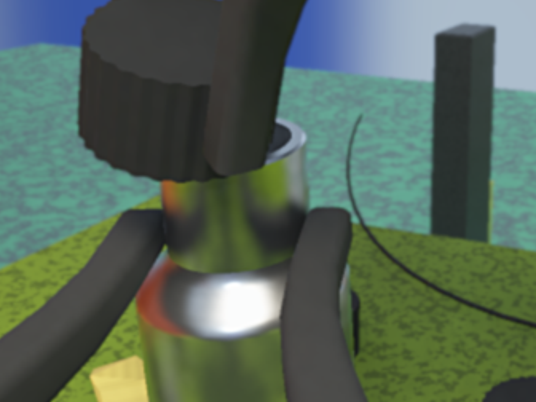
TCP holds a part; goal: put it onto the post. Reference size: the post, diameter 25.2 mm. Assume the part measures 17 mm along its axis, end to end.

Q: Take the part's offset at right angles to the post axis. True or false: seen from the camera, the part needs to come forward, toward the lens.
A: False

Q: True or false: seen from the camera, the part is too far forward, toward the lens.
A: True

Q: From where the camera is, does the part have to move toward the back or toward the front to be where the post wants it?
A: back

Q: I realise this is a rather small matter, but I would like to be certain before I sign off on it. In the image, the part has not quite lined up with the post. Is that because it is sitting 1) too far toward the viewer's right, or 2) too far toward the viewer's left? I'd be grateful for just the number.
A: 2

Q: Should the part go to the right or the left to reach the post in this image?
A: The right

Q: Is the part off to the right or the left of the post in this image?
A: The left

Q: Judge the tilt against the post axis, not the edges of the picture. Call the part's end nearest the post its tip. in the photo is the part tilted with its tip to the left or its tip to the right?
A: left

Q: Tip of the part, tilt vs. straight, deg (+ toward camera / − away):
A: -14°

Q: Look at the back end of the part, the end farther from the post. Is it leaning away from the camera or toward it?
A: Toward it

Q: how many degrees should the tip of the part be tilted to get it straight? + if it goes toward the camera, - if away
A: +14°
